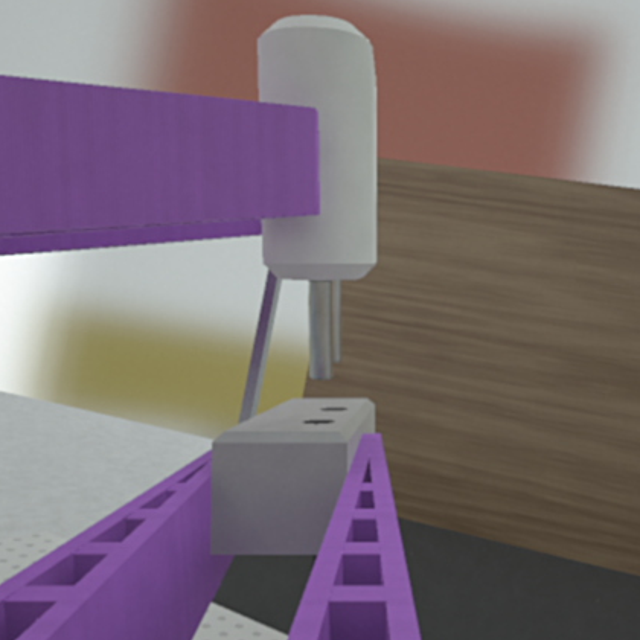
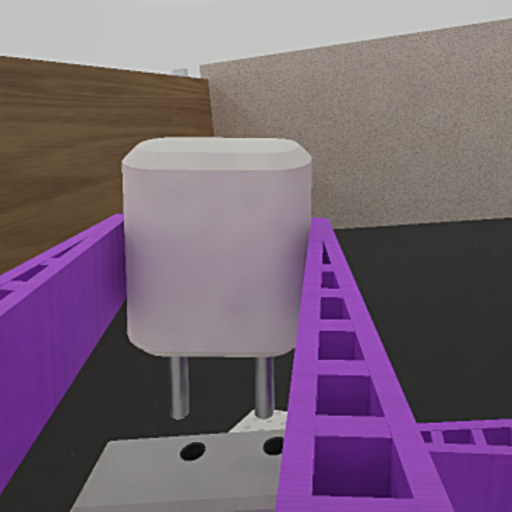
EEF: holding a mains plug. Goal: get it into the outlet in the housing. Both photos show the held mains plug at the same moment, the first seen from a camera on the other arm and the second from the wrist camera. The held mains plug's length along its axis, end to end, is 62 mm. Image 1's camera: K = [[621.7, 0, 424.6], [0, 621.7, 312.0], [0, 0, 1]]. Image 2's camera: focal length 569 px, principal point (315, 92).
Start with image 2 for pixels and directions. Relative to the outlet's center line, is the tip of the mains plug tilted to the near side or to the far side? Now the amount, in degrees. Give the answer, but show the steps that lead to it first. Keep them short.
If it were straight, the mains plug would be seen about 55° from end-on
It's seen about 53° from end-on
Its tail end leans 55 - 53 = 2° to the near side, so its tip points to the far side
Final answer: 2° to the far side
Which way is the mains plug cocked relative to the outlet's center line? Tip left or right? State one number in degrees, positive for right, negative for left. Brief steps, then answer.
Tip at (221, 414)
50 mm back along its center line: (219, 198)
If it were straight, that would be at (192, 199)
The difference has a component of 26.9 px right
At about 4.8 px/mm, that's 26.9 / 4.8 = 5.6 mm
Its tail end leans asin(5.6 / 50) = 6° that way, so its tip points left
Final answer: -6
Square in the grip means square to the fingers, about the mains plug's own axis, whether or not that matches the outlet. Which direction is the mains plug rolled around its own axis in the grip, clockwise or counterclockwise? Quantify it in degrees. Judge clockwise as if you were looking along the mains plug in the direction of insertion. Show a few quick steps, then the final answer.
Across its tip, its midline runs from (170, 413) to (273, 414)
Square in the fingers, that would run from (170, 412) to (273, 415)
So it's rolled about 2° counterclockwise
Final answer: 2° counterclockwise
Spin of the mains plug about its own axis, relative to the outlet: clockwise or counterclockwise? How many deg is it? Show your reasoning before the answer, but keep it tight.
Across its tip, its midline runs from (170, 413) to (273, 414)
Matched to the outlet, that would run from (170, 412) to (273, 416)
So it's rolled about 3° counterclockwise
Final answer: 3° counterclockwise
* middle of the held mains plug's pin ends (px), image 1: (327, 369)
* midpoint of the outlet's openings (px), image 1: (326, 414)
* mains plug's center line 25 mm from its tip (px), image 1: (325, 243)
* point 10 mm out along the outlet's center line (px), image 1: (327, 363)
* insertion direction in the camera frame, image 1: [0.00, 1.00, -0.04]
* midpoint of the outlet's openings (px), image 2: (234, 448)
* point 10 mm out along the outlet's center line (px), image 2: (228, 408)
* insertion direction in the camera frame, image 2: [0.11, 0.99, 0.12]
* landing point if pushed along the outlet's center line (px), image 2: (226, 450)
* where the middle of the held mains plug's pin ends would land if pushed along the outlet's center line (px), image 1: (326, 413)
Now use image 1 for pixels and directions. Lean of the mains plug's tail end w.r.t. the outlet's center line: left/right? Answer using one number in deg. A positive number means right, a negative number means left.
-1
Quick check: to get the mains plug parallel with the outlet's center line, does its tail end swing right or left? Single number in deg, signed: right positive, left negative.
1
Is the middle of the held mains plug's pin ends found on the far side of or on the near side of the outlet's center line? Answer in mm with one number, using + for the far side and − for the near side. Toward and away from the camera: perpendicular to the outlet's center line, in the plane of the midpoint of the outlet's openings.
1.6
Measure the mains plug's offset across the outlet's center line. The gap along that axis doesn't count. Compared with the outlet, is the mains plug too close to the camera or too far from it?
Too far
